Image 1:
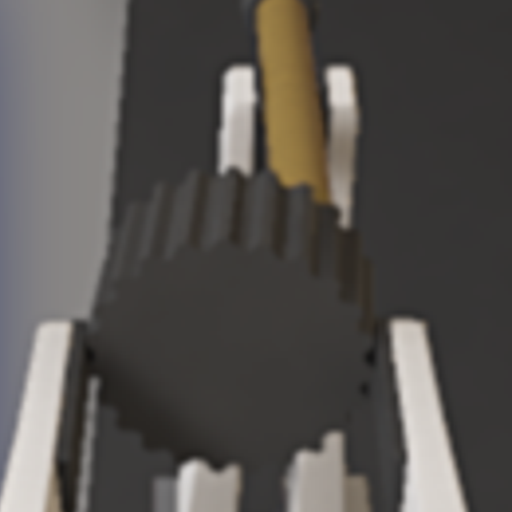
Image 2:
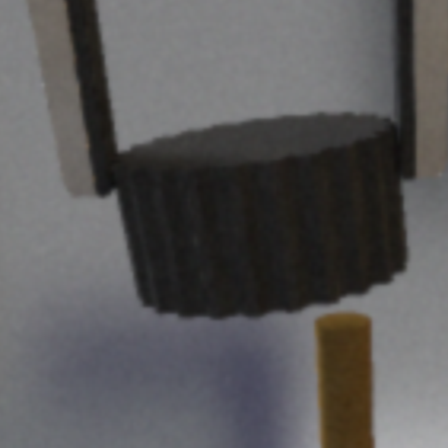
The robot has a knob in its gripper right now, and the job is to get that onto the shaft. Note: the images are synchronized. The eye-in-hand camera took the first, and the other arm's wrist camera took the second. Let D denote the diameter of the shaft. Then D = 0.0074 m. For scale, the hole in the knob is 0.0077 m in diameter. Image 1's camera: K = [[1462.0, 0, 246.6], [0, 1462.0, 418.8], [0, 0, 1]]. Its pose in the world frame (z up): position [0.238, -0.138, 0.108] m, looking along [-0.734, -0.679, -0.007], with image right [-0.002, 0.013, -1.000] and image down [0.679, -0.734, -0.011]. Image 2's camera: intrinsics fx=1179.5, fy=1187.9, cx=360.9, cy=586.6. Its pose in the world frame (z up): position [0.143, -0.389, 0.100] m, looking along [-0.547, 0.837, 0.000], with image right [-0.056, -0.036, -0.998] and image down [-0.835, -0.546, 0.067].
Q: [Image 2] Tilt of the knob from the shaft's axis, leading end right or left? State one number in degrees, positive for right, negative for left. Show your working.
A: Leading end at (273, 276)
10 mm back along its center line: (261, 192)
If it were straight, that would be at (268, 192)
The difference has a component of 7.4 px left
At about 8.45 px/mm, that's 7.4 / 8.45 = 0.9 mm
Its back end leans asin(0.9 / 10) = 5° that way, so its leading end points right
=> 5

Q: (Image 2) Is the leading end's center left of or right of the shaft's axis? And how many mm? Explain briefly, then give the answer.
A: Leading end at (273, 276), shaft at (343, 320)
Gap along the axis ≈ 7.5 mm
Pushed straight on, it lands at (277, 337)
Its miss has a component of 66.5 px left
Scale that way ≈ 7.81 px/mm
Offset = 66.5 / 7.81 = 8.5 mm
=> Left, 8.5 mm

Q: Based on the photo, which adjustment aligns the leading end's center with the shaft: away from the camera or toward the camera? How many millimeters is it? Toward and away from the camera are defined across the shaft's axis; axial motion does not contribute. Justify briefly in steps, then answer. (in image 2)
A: Image 2: leading end at (273, 276), shaft at (343, 320)
Image 1: leading end at (238, 285), shaft at (304, 210)
Let g be the gap along the axis, d the offset away from image 2's camera, and s the offset to the right in image 2
s ≈ -8.5 mm
In image 2 it looks 5.4 mm out along the axis: 0.96 g + 0.29 d + 0.01 s = 5.4
In image 1 it looks 8.0 mm out along the axis: 0.52 g - 0.85 d + 0.1 s = 8.0
Solving: g = 7.5 mm, d = -5.8 mm
=> Away, 5.8 mm

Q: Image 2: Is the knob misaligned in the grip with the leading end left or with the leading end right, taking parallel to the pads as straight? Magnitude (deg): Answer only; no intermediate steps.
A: Right, 4°
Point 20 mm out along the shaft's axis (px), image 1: (315, 302)
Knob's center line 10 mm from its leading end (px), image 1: (232, 333)
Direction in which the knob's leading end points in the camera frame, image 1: [0.06, -0.63, 0.78]
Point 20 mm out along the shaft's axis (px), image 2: (337, 158)
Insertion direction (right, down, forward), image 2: [0.03, 0.87, 0.49]
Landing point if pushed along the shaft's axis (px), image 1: (236, 252)

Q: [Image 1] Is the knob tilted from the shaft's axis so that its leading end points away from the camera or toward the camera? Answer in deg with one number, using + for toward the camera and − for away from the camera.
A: -1

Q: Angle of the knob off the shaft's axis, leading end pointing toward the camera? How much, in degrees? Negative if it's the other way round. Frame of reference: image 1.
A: -1

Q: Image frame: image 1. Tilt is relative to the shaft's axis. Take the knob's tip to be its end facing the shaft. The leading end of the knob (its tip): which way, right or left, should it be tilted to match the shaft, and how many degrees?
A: Left, 5°
